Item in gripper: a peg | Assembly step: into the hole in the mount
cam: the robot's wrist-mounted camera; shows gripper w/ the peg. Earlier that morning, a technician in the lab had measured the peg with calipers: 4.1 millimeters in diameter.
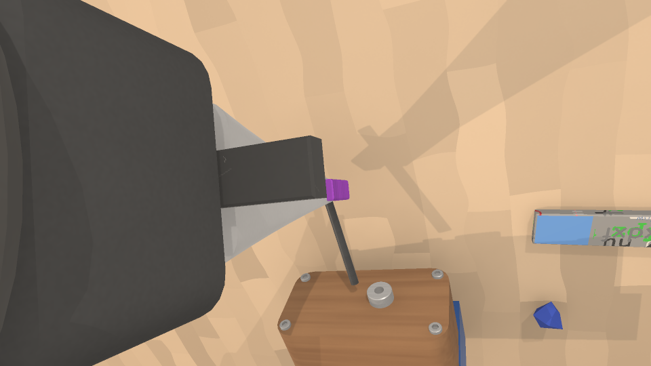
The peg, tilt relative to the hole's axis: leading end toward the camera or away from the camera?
toward

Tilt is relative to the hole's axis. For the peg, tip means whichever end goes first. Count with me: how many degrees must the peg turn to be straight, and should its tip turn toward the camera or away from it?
14.9 degrees, away from the camera.

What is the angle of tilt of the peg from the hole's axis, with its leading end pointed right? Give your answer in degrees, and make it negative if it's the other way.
0.8

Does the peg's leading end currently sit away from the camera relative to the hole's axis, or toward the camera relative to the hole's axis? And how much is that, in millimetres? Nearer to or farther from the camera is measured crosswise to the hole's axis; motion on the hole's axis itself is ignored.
away, 6.2 mm

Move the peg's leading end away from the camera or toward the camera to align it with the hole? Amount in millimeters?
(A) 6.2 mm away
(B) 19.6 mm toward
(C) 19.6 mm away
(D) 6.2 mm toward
D
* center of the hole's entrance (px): (379, 290)
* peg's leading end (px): (354, 283)
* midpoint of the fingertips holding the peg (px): (328, 191)
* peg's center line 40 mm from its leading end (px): (330, 209)
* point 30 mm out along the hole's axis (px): (365, 241)
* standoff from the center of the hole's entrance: 3.0 mm
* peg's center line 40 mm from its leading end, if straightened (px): (333, 217)
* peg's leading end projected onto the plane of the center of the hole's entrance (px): (356, 287)
